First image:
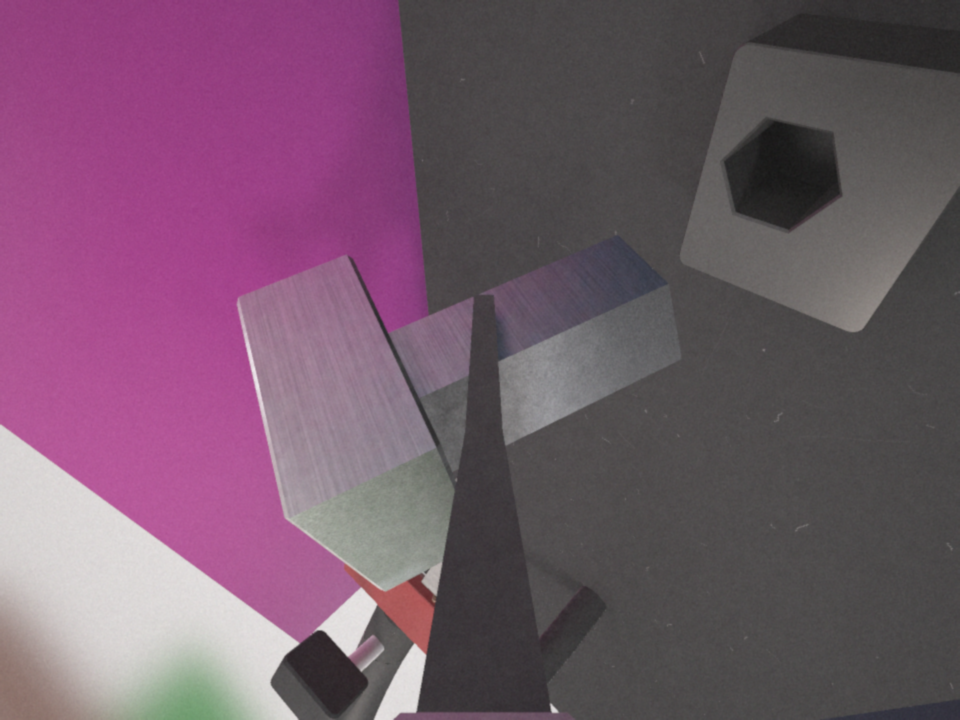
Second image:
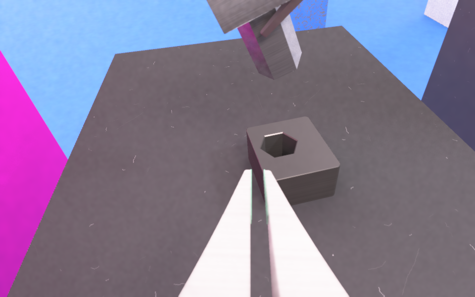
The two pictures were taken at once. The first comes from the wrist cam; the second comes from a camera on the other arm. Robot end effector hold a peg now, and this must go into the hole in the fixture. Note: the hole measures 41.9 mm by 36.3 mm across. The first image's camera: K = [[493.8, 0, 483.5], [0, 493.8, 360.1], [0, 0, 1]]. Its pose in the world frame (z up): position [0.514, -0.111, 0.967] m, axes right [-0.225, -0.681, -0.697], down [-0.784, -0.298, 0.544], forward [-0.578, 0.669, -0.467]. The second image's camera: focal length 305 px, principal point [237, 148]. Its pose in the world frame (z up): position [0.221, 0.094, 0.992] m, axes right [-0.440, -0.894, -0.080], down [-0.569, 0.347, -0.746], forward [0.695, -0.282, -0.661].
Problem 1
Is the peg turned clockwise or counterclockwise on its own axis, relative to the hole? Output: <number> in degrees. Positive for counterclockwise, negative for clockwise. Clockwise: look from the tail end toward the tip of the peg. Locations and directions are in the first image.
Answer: -4

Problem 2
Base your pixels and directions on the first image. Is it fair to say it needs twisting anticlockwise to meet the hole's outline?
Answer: Yes

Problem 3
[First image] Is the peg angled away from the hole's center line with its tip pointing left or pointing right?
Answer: right

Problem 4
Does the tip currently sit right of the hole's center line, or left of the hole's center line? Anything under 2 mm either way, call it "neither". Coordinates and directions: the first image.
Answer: neither

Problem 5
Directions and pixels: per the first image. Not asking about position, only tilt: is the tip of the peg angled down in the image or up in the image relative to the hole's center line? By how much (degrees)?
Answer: up, 8°
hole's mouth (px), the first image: [777, 177]
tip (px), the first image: [632, 306]
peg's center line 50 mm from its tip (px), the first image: [469, 381]
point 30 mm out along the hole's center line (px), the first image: [740, 210]
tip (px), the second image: [279, 63]
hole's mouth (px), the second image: [278, 144]
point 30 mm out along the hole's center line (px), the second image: [279, 122]
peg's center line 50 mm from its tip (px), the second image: [260, 14]
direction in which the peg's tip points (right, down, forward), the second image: [0.40, 0.55, 0.73]
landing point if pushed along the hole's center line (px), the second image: [278, 144]
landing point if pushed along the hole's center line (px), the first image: [777, 177]

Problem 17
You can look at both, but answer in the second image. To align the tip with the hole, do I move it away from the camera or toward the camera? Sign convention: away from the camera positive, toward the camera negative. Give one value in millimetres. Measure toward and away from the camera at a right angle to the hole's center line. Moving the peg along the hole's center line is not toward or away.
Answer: -0.1
